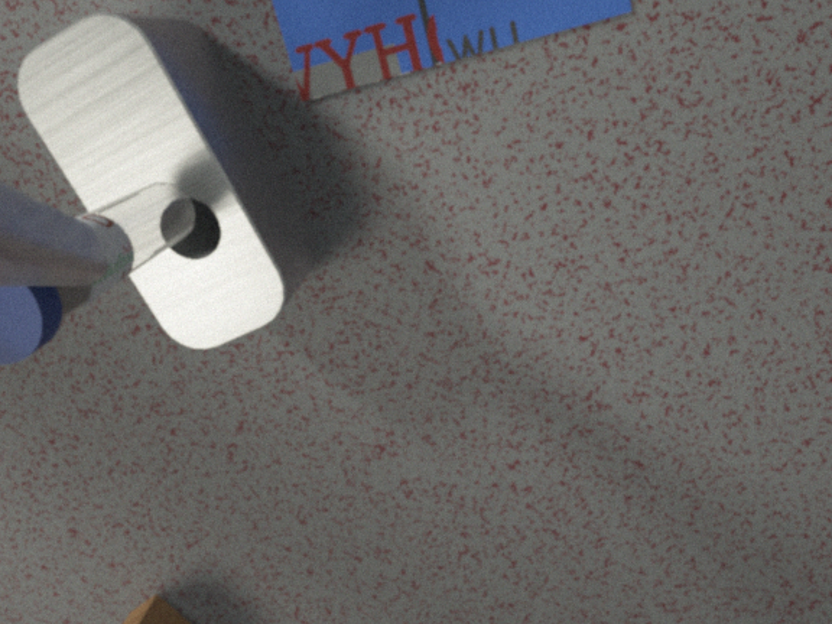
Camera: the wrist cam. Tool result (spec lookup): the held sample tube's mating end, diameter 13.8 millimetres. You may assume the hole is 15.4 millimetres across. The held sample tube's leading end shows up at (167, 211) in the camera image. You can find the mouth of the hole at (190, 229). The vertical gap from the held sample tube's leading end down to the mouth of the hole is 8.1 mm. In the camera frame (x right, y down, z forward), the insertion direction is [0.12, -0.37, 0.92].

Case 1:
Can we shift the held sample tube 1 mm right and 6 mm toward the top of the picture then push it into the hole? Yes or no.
No. That move goes the wrong way. Shift the held sample tube 1 mm right and 6 mm toward the bottom of the picture. Then slide it straight in.
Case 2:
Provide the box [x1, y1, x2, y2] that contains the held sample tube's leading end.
[140, 183, 193, 237]
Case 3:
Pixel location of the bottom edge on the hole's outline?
(194, 260)
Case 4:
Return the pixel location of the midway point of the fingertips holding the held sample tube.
(40, 288)
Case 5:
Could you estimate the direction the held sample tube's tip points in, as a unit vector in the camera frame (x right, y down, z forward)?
[0.12, -0.37, 0.92]
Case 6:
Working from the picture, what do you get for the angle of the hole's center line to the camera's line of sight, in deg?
28 degrees
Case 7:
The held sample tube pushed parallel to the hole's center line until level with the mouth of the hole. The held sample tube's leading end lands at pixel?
(181, 202)
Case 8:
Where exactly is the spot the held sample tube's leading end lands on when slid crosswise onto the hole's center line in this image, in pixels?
(176, 238)
